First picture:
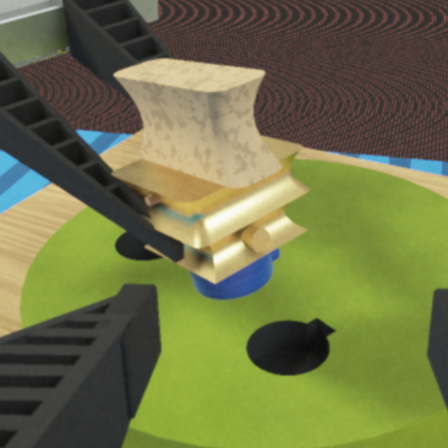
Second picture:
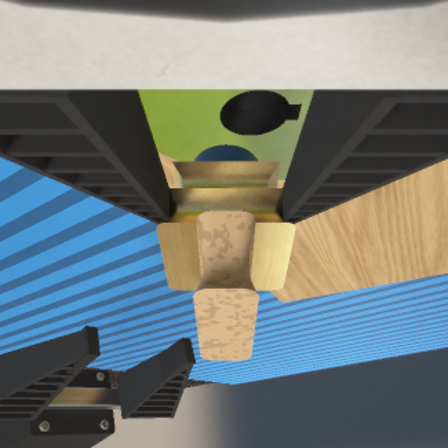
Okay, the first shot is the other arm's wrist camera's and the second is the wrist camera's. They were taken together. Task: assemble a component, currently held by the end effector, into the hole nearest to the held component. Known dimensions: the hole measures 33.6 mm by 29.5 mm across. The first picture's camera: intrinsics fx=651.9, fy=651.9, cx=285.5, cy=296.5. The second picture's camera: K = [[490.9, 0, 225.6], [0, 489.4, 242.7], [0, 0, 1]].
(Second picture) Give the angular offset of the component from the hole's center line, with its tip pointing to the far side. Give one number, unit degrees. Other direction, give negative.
+10
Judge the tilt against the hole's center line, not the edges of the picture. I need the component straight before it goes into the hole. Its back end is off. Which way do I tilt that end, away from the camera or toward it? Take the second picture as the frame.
Away from the camera.
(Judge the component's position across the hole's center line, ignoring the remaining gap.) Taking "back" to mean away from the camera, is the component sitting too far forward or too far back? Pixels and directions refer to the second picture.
too far forward
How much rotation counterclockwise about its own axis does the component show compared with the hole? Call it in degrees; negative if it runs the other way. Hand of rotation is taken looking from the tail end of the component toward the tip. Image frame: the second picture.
+1
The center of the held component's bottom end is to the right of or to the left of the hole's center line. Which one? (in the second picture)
left
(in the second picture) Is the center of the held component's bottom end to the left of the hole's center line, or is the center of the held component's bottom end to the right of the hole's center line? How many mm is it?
left, 13.5 mm
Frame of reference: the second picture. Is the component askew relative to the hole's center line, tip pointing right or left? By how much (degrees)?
right, 3 degrees
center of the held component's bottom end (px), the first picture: (234, 278)
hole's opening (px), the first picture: (288, 346)
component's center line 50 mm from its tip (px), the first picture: (196, 126)
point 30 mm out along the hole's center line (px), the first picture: (288, 276)
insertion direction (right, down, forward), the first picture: [0.00, 0.80, 0.60]
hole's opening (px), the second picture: (255, 114)
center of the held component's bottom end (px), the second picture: (226, 168)
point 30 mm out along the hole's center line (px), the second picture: (262, 175)
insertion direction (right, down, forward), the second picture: [-0.08, -0.91, 0.40]
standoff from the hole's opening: 31.4 mm
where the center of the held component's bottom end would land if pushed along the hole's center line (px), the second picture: (220, 100)
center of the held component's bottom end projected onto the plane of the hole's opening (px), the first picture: (238, 351)
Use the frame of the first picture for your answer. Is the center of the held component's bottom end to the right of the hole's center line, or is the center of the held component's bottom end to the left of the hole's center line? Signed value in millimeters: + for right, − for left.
-17.3
